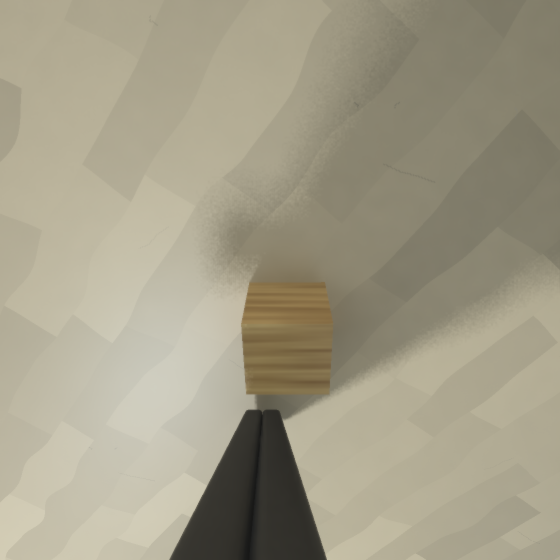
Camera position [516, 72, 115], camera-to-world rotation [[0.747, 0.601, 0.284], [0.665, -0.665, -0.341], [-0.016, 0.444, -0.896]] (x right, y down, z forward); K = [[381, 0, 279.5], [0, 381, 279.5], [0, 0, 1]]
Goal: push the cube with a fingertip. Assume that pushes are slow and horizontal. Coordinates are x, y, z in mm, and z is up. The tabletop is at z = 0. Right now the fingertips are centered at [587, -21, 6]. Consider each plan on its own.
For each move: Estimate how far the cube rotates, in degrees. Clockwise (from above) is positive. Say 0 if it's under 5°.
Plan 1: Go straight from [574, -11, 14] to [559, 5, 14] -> 29
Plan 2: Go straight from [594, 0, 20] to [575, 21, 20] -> -21
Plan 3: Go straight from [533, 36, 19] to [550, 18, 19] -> -25
